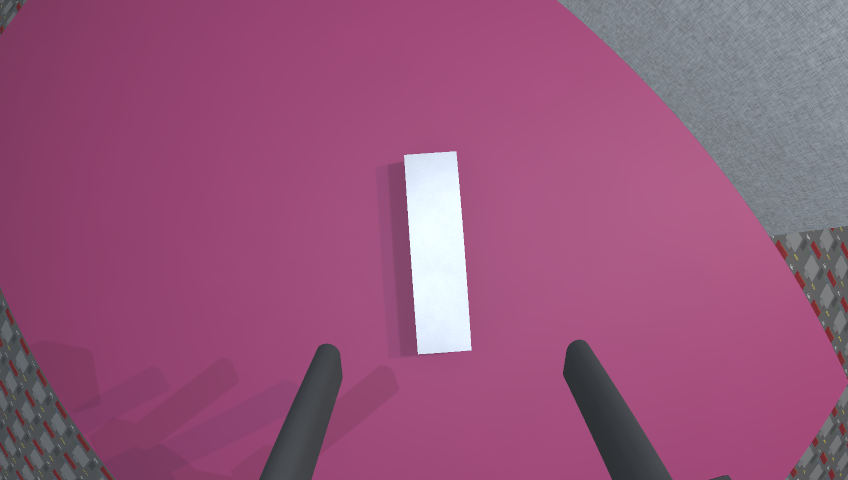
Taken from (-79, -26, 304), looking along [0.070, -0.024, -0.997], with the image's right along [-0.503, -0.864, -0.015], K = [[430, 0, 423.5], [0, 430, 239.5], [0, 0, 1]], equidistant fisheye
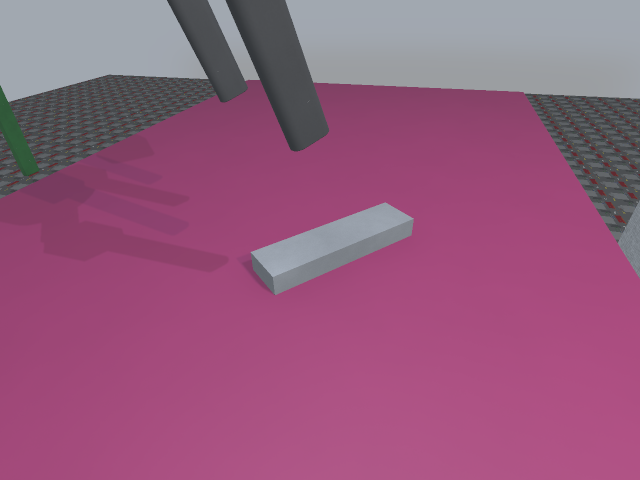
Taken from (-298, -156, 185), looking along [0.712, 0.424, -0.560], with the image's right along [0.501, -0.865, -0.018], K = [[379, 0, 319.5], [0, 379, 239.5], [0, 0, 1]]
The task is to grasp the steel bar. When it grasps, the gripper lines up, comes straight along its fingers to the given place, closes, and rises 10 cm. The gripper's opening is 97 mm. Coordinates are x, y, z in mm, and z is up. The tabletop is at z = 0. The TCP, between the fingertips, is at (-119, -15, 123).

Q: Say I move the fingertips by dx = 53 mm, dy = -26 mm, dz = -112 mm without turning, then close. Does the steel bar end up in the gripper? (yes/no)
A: yes
